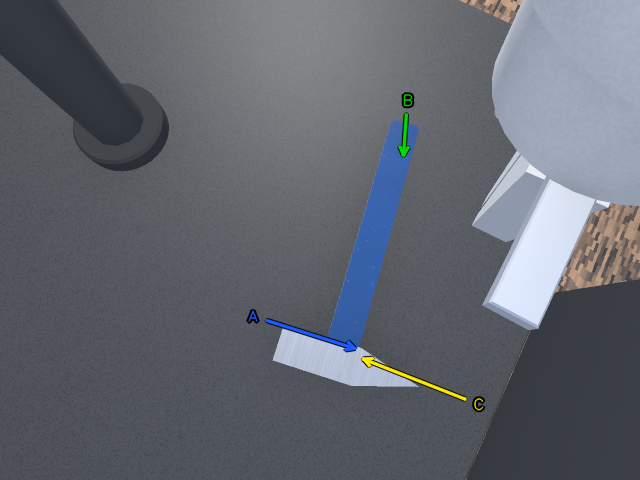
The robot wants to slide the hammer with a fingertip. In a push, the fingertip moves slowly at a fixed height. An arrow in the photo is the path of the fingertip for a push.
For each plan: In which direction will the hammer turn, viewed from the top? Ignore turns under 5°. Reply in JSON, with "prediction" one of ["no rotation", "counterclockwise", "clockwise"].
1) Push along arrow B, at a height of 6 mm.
{"prediction": "no rotation"}
